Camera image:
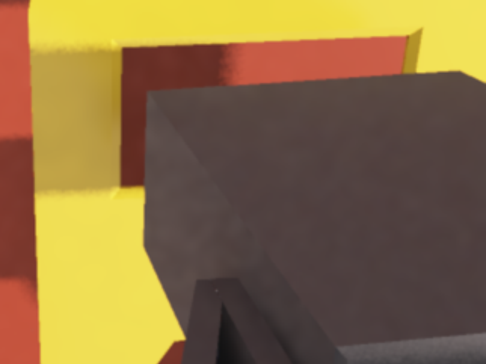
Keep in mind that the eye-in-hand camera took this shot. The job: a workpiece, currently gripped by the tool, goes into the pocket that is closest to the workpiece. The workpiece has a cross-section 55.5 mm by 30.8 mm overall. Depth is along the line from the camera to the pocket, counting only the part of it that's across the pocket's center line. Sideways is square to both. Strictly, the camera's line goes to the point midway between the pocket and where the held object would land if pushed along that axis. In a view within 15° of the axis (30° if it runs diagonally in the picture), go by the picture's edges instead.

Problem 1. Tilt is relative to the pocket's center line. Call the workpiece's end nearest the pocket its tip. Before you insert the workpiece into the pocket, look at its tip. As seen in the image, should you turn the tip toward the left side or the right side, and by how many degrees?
The right side, 4 degrees
